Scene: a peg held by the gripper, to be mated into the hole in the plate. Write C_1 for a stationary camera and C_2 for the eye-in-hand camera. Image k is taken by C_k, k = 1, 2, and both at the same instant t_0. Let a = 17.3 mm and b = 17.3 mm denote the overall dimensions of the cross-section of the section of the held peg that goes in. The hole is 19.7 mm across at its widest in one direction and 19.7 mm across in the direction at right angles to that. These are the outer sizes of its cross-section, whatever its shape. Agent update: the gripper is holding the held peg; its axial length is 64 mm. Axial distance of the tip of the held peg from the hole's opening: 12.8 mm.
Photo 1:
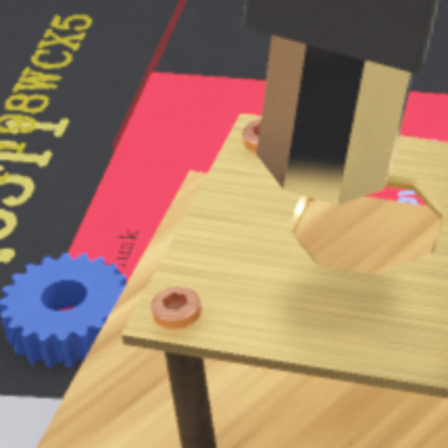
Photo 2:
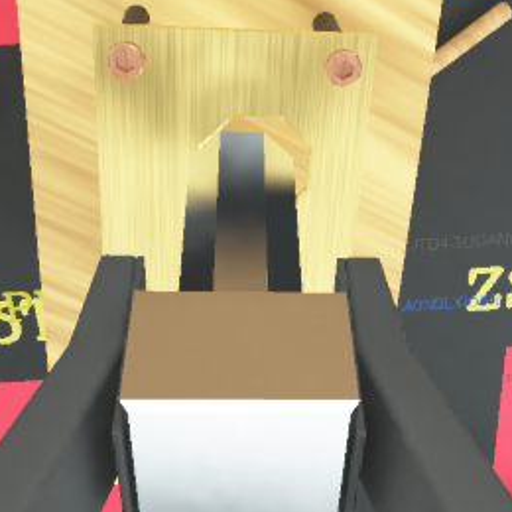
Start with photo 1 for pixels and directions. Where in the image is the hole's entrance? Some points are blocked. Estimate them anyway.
(368, 220)
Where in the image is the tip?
(326, 158)
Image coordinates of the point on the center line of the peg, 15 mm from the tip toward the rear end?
(341, 71)
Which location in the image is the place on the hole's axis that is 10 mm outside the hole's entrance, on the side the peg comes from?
(366, 164)
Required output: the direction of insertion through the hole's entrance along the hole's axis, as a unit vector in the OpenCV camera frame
[-0.01, 0.74, 0.67]
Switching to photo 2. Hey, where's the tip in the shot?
(241, 173)
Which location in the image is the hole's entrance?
(255, 168)
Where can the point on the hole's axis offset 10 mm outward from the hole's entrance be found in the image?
(258, 191)
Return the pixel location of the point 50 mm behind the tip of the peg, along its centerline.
(239, 394)
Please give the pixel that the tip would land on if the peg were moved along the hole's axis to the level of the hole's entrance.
(239, 145)
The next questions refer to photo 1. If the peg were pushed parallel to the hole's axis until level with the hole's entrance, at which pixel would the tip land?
(330, 230)
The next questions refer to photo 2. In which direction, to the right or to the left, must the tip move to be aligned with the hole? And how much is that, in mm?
right, 2.6 mm
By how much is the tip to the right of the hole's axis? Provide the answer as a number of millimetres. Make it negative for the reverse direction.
-2.6
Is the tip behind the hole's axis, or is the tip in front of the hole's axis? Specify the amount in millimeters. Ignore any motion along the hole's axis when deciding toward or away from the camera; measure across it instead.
in front, 4.9 mm
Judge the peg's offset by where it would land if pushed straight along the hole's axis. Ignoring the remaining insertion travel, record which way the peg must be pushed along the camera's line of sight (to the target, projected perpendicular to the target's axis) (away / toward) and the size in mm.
Away, 4.9 mm
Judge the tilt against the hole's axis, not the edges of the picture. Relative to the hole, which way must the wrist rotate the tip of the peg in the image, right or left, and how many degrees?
Left, 3 degrees
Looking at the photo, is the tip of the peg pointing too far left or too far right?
It's pointing too far right.
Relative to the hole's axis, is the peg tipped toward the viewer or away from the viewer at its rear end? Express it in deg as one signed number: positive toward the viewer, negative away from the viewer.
-11
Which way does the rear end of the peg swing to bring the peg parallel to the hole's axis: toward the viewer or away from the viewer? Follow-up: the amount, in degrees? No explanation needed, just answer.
toward, 11 degrees
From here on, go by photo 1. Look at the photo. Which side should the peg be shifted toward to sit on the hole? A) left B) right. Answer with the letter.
B
